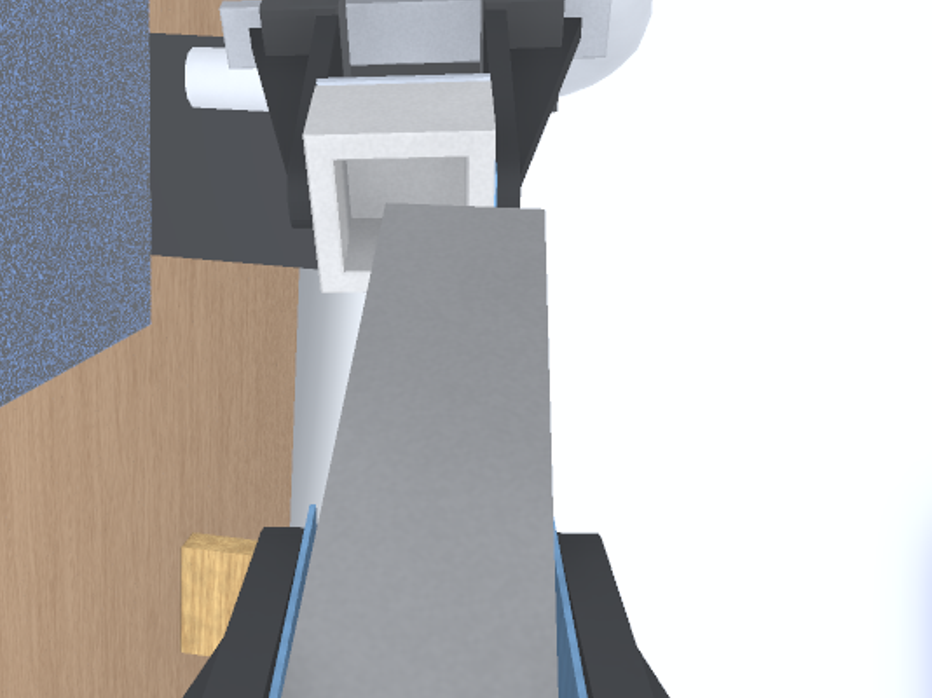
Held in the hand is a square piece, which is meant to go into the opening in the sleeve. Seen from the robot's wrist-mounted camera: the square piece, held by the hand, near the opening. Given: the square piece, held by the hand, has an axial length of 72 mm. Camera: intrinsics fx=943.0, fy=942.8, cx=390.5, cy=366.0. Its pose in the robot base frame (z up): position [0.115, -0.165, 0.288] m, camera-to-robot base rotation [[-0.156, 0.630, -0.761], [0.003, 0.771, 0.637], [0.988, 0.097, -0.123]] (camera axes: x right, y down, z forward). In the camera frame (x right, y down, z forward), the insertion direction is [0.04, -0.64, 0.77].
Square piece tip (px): (462, 271)
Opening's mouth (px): (402, 218)
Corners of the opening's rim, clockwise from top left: (333, 161), (467, 158), (466, 270), (343, 273)
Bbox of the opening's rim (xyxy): [333, 158, 467, 273]
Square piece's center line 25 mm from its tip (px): (451, 399)
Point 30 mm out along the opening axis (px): (395, 329)
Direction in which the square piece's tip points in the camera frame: [0.11, -0.66, 0.75]
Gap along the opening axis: 29.4 mm
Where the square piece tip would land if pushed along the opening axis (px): (459, 166)
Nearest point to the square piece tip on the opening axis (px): (395, 327)
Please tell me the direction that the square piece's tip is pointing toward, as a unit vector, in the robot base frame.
[-1.00, -0.03, -0.05]
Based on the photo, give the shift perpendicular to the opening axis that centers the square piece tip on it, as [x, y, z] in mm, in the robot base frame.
[1.0, 9.6, -8.8]
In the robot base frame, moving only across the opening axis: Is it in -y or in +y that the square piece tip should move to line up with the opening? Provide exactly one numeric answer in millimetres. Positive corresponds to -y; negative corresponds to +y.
-9.6
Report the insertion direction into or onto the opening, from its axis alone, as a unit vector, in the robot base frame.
[-0.99, 0.00, -0.12]
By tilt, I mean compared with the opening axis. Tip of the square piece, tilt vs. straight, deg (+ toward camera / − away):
2°
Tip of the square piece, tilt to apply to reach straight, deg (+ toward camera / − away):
-2°
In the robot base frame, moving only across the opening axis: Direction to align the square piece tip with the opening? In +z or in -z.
-z
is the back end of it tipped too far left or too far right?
left
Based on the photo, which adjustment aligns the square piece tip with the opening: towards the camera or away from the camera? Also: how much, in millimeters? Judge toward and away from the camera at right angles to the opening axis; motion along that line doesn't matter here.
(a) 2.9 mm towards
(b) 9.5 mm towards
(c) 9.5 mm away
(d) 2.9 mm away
c
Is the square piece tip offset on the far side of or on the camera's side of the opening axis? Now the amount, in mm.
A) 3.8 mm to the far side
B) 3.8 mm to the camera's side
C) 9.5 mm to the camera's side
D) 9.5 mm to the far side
C
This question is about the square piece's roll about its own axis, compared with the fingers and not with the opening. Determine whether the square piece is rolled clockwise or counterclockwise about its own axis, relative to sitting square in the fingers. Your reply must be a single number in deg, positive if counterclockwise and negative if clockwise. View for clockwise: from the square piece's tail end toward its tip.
0
